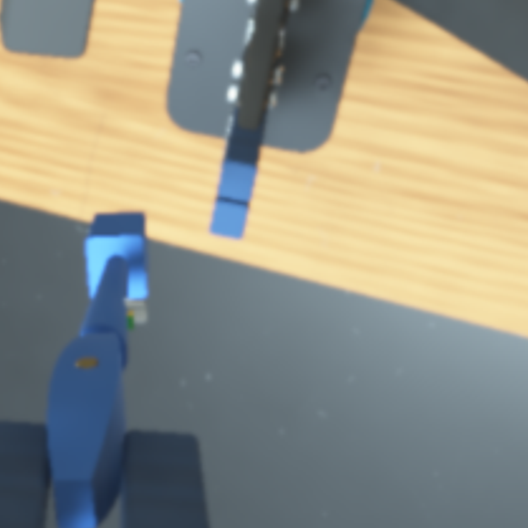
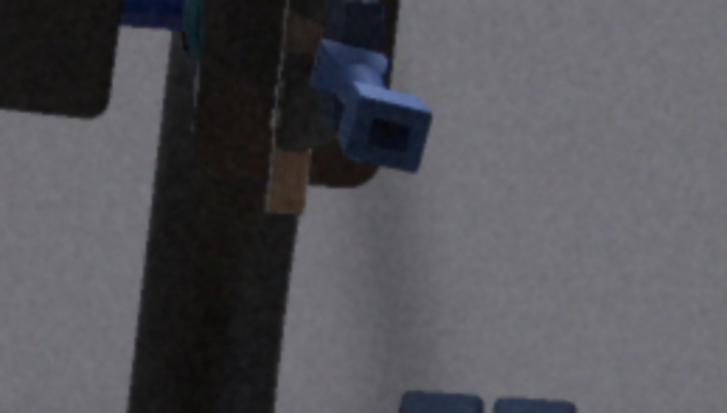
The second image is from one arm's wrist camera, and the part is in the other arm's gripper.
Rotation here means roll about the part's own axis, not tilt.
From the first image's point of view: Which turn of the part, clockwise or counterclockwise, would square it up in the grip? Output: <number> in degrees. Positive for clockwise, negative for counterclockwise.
8
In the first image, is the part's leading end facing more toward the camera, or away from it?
away
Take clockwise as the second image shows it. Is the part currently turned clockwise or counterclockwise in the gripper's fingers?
clockwise
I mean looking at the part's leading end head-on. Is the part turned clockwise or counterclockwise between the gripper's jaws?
clockwise
